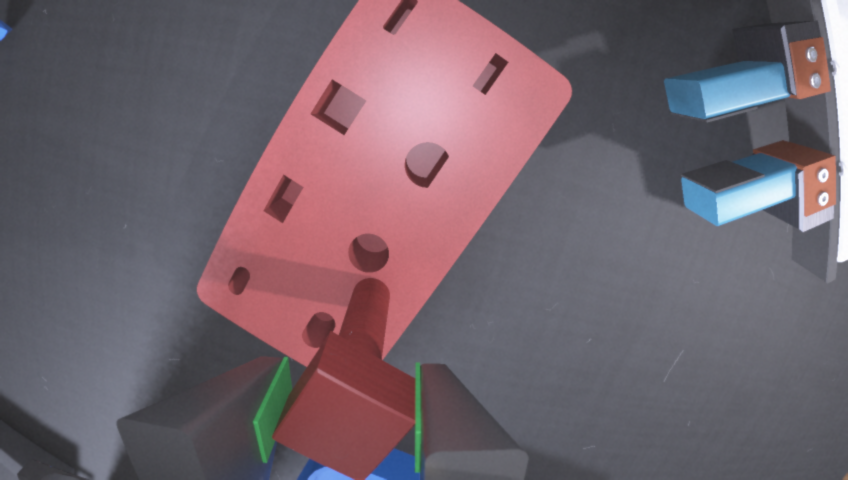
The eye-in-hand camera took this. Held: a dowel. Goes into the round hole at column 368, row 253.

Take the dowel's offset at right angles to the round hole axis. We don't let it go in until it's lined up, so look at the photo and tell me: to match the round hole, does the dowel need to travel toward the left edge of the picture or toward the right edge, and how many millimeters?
Toward the left edge, 4.7 mm
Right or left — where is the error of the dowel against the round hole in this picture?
Right
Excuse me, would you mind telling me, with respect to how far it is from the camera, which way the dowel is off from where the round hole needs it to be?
Too far from the camera
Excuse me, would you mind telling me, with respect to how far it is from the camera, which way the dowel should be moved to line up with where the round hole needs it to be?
Nearer the camera
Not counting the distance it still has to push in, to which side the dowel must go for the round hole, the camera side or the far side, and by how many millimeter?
To the camera side, 14.3 mm.
